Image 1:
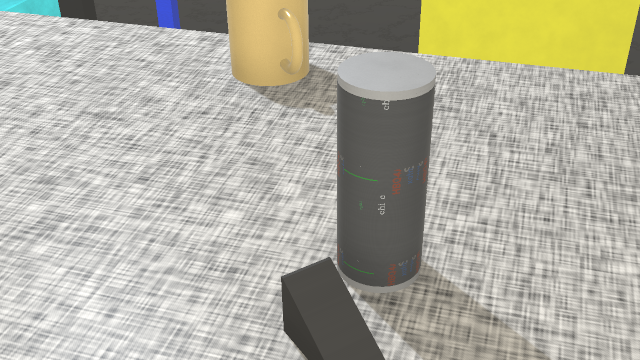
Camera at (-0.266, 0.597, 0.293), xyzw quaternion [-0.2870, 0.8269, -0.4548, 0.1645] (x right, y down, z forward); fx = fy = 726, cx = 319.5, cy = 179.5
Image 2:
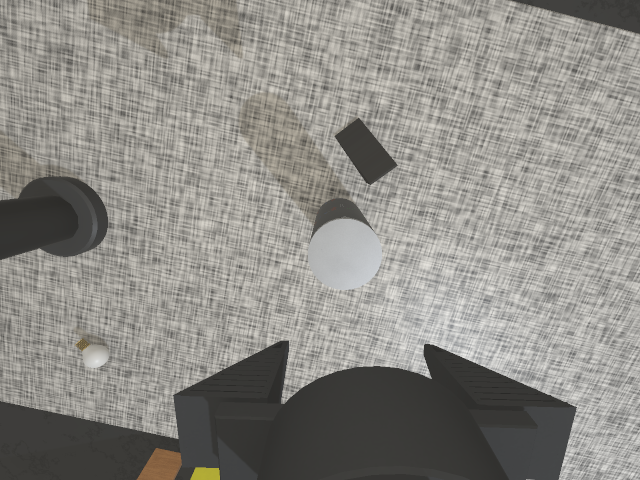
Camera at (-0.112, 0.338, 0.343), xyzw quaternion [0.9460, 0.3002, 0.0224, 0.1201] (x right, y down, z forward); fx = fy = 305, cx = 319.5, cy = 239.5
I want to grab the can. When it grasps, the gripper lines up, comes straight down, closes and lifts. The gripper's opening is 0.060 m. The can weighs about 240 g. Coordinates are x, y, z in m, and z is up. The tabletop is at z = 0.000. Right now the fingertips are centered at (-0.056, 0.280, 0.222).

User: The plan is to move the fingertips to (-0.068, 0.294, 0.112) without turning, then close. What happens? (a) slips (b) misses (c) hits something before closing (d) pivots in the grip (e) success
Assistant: e

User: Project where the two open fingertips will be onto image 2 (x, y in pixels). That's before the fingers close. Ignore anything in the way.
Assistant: (303, 244) and (380, 246)
